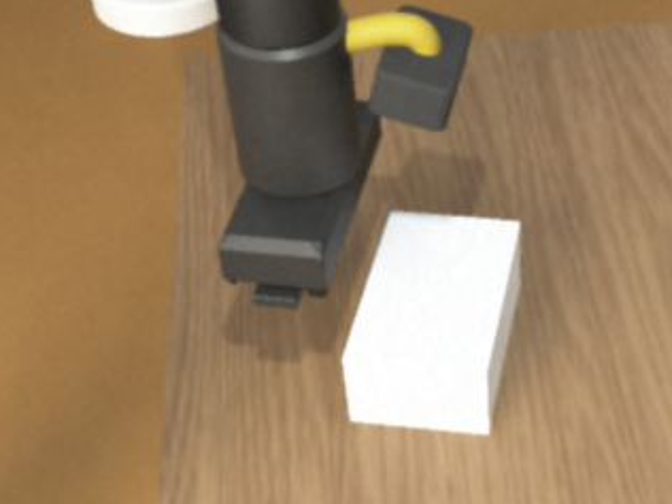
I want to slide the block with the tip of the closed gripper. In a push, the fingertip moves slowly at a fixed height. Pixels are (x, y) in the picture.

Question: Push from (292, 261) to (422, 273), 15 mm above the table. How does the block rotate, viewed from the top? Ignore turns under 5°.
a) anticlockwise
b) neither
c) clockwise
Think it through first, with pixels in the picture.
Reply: In the picture, it goes mostly right.
The center of mass is at (437, 318). Projected to the push's height, it's at (438, 326).
The push's line passes above the center of mass.
Pushing right, above the center of mass, turns it clockwise.
Answer: c
